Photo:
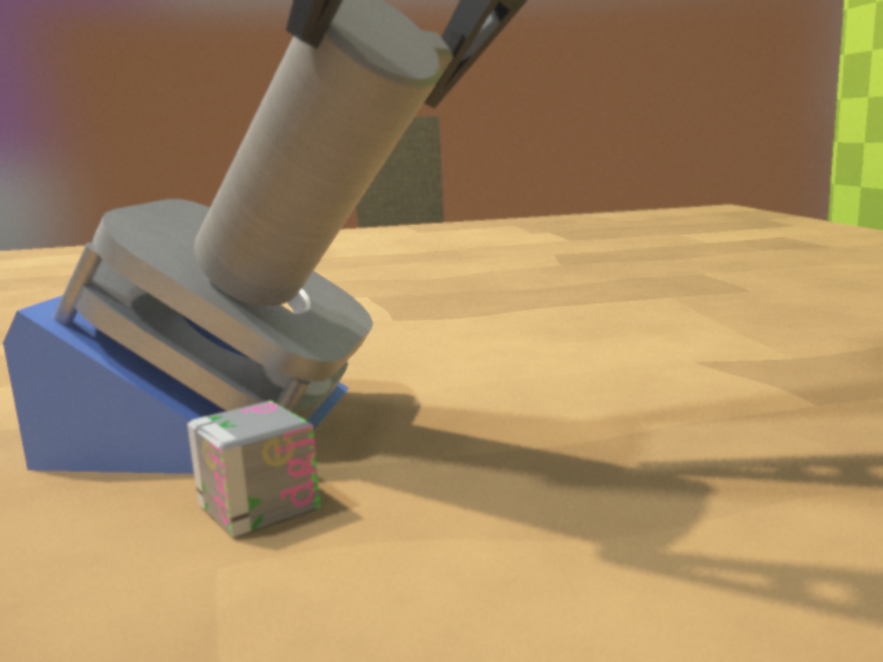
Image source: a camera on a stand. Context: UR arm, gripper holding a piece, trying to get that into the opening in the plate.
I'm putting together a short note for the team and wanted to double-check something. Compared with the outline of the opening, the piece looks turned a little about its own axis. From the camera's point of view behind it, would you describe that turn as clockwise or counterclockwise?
Clockwise

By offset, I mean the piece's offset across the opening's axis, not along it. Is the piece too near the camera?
Yes

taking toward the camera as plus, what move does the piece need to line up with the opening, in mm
-7.5 mm

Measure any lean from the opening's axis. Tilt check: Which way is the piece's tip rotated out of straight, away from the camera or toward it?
The tip is rotated 23° away from the camera.

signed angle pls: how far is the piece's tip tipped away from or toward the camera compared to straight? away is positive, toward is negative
+23°

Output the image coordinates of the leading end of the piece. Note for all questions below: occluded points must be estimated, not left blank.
[249, 263]

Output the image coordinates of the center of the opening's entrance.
[258, 279]

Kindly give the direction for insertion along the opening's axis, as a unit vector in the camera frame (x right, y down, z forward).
[-0.52, 0.80, 0.30]

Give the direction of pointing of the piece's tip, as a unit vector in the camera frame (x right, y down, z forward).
[-0.52, 0.58, 0.63]

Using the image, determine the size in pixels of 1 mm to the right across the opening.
3.7

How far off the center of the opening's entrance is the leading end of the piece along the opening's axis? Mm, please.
5.6 mm

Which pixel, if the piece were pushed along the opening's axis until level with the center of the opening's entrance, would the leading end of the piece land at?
[240, 281]

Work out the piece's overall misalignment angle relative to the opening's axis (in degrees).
23
